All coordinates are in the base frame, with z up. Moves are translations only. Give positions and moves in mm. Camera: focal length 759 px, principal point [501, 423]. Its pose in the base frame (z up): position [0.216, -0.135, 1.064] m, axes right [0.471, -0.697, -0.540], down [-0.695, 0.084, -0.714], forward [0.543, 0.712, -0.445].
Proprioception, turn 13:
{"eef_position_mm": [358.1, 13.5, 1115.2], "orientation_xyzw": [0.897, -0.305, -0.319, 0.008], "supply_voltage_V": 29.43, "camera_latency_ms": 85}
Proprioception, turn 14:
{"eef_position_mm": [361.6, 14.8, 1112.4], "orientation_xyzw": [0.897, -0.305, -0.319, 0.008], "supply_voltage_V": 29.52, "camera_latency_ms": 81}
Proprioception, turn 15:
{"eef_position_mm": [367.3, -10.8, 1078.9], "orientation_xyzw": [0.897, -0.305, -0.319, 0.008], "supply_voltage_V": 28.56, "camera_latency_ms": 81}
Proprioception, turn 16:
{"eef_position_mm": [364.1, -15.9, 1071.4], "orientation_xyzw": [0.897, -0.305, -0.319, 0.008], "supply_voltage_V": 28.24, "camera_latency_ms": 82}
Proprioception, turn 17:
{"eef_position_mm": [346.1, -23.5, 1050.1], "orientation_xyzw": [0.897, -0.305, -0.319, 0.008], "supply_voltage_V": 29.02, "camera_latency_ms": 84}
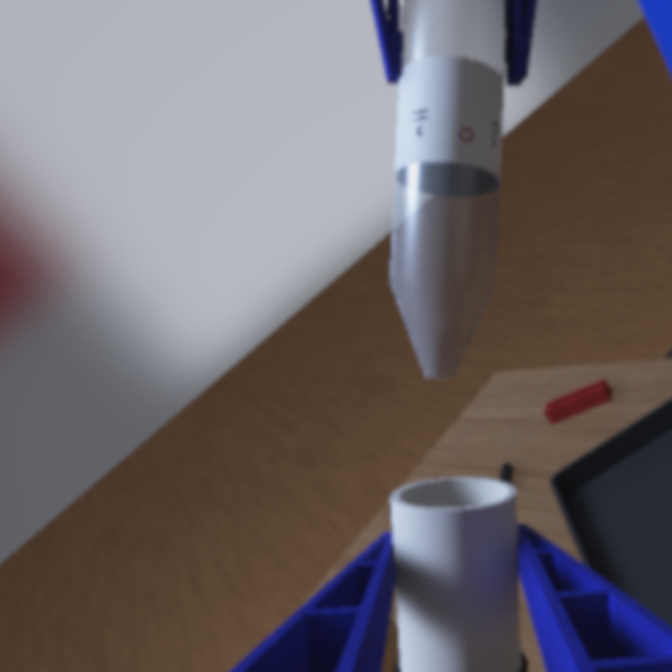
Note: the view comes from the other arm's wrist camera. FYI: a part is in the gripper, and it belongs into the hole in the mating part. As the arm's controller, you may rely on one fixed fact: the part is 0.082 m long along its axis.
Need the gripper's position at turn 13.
[358.1, 13.5, 1115.2]
